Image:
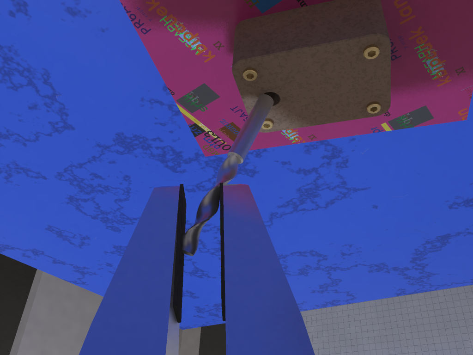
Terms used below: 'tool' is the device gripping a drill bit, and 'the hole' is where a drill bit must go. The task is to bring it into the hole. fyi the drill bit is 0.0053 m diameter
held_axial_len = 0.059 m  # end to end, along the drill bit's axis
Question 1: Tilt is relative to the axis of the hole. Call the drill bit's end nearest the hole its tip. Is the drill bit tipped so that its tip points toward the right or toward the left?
Its tip points toward the right.

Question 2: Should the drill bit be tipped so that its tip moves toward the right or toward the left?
Its tip should move toward the left.

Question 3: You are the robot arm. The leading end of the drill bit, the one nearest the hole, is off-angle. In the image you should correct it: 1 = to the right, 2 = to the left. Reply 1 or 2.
2

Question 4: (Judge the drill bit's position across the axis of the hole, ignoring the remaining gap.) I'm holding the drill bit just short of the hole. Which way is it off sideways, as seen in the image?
Left.

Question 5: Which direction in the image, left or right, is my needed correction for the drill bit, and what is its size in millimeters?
Right, 1.1 mm

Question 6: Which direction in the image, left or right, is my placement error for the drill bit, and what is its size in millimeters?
Left, 1.1 mm

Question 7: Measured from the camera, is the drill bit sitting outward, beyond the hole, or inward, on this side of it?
Inward
